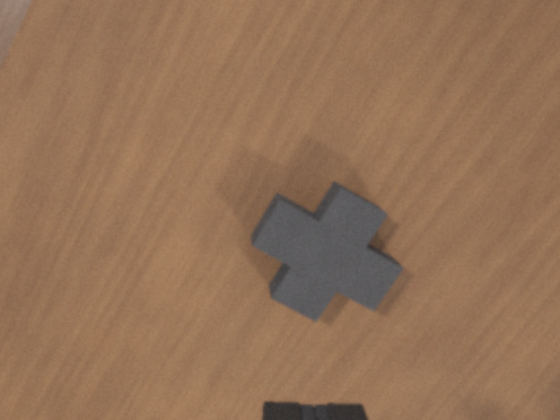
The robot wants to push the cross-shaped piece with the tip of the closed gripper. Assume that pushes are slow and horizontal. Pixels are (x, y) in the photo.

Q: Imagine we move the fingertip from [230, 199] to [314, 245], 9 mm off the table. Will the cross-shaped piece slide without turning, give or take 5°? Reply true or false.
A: true

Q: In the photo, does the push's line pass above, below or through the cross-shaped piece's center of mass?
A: Through it

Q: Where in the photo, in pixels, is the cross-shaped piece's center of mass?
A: [325, 251]

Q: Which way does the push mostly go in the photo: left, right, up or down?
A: right
